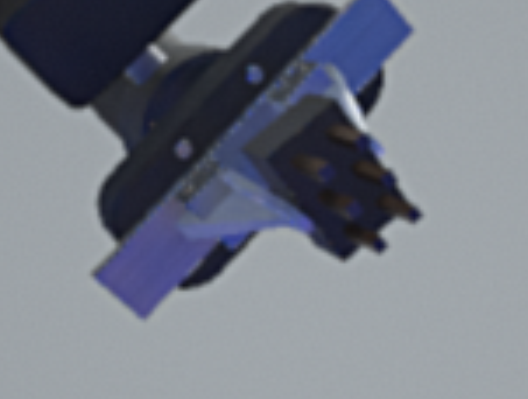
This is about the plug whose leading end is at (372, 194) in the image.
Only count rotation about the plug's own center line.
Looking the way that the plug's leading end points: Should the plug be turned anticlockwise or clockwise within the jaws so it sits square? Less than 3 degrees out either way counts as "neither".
clockwise

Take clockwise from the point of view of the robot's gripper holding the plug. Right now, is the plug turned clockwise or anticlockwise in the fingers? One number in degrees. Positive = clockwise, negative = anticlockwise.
-7
